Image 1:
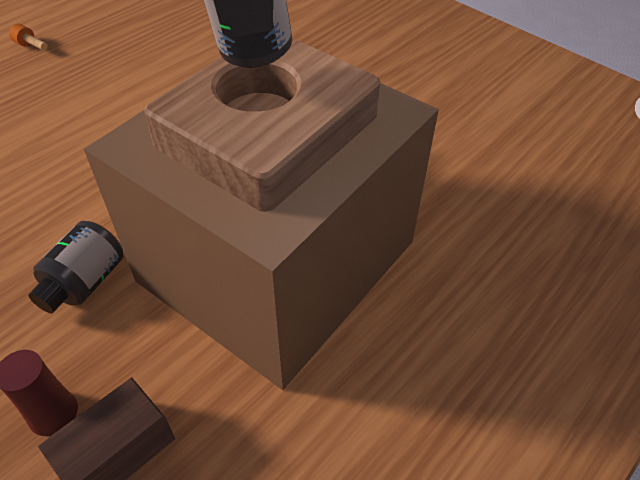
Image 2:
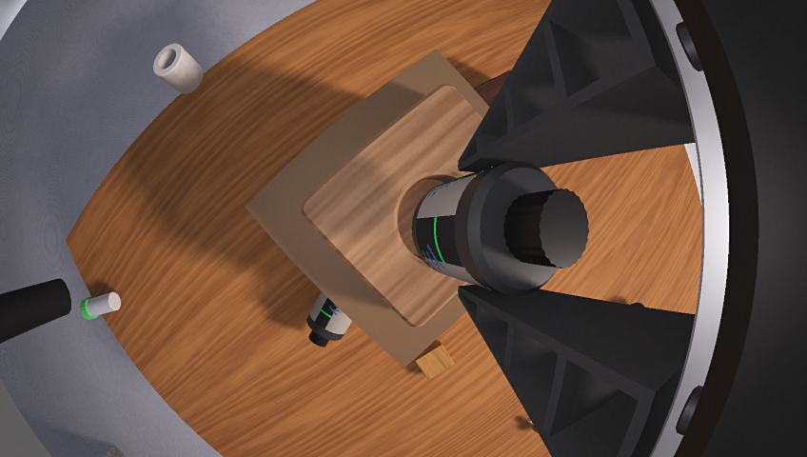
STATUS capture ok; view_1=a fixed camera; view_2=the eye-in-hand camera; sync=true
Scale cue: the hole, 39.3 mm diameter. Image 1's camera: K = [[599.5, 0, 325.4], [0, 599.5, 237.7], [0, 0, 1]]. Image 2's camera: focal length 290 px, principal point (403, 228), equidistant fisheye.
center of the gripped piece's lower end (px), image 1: (256, 46)
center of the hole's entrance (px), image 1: (256, 83)
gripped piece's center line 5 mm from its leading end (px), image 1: (254, 37)
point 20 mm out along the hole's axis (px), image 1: (253, 46)
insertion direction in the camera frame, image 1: [-0.02, 0.64, 0.77]
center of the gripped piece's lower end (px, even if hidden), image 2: (453, 228)
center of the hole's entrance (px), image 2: (442, 219)
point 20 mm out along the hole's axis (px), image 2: (459, 220)
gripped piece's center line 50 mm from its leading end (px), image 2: (554, 228)
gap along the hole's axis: 17.8 mm
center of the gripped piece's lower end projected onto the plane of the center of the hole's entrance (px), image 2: (439, 226)
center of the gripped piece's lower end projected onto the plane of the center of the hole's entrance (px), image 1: (259, 79)
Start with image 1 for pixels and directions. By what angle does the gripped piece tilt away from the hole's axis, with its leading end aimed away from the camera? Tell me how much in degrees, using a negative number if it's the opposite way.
3
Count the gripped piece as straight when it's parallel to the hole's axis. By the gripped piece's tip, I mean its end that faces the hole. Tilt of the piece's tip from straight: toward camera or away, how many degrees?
Away, 3°
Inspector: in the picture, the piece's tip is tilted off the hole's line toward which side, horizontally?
Right
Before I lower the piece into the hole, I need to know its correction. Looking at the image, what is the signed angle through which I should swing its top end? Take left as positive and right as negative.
-7°
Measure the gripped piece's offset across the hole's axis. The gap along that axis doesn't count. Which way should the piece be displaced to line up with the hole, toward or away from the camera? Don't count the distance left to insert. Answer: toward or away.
toward
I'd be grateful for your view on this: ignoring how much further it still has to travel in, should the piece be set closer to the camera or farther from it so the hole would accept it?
closer
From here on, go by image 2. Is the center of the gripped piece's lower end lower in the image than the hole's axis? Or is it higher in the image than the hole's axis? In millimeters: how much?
lower, 3.2 mm
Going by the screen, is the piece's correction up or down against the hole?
The correction is up on the screen.
